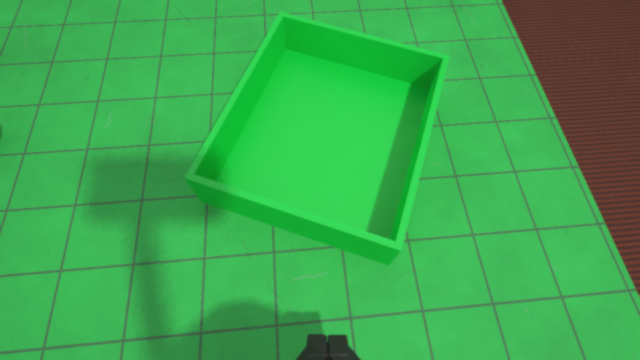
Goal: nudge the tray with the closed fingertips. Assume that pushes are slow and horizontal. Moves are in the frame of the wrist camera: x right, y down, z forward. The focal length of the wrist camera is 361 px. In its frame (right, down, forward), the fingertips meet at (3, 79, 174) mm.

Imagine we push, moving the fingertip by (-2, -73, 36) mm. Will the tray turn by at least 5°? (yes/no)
no

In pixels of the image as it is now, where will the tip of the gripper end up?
(323, 190)
